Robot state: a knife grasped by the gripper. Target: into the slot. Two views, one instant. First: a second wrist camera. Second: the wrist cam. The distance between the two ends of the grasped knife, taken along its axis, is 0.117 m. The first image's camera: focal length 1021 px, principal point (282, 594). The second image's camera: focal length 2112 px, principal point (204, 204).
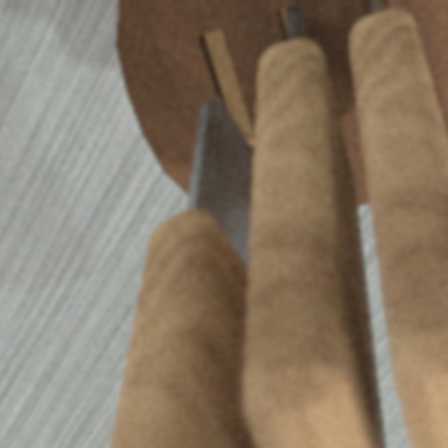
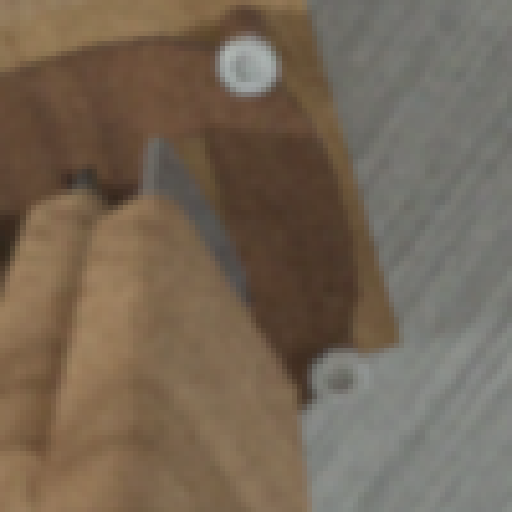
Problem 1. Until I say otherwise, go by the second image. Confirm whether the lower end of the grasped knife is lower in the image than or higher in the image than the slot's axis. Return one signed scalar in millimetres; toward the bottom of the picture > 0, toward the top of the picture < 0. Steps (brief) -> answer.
Tip at (197, 191), slot at (210, 223)
Gap along the axis ≈ 1.7 mm
Pushed straight in, it lands at (197, 187)
Its miss has a component of 36.2 px toward the top of the picture
Scale that way ≈ 9.57 px/mm
Offset = 36.2 / 9.57 = 3.8 mm
Answer: -3.8
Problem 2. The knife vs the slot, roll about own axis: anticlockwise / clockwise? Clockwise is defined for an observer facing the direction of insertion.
Anticlockwise
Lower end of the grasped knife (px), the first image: (240, 133)
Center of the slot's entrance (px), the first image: (230, 101)
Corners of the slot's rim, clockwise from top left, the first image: (197, 36), (220, 29), (261, 160), (239, 166)
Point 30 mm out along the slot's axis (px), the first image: (221, 195)
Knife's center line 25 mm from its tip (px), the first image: (234, 212)
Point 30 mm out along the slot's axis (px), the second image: (211, 305)
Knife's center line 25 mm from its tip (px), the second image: (196, 254)
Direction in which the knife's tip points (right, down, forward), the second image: [0.00, -0.23, 0.97]
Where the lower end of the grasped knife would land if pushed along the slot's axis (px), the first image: (240, 128)
